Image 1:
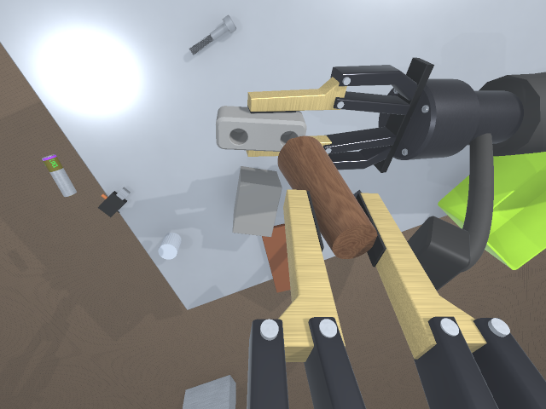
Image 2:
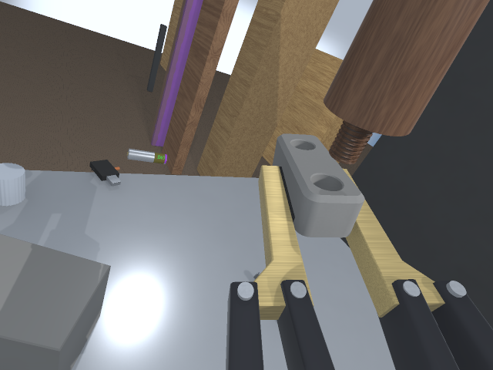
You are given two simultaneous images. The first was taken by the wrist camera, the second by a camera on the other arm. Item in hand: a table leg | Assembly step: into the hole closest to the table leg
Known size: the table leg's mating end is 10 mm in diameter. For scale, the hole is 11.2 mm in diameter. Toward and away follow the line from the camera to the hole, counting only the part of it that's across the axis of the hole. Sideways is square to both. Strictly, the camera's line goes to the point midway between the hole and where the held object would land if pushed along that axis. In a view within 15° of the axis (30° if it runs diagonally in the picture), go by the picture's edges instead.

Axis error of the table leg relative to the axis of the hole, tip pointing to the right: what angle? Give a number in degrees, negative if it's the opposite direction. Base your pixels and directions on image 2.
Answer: -9
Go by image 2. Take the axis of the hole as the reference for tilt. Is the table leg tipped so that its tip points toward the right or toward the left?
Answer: Its tip points toward the left.
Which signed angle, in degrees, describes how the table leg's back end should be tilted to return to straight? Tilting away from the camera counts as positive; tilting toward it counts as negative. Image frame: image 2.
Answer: +4°
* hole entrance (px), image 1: [289, 139]
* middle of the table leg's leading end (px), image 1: [292, 145]
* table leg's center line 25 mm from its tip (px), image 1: [305, 166]
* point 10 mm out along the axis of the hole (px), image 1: [291, 148]
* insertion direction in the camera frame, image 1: [-0.06, -0.65, 0.76]
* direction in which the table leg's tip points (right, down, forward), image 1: [-0.20, -0.57, 0.80]
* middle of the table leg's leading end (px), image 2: [342, 156]
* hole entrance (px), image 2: [326, 181]
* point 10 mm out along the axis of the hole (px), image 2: [334, 157]
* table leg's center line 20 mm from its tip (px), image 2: [371, 101]
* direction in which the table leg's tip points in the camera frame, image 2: [-0.19, 0.76, 0.62]
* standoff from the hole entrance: 10.8 mm
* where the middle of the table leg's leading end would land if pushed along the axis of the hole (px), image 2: [333, 182]
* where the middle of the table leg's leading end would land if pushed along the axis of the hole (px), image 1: [290, 136]
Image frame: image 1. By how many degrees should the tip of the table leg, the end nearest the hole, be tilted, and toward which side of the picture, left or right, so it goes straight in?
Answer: 9° to the right
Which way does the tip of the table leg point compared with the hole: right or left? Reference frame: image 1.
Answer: Left
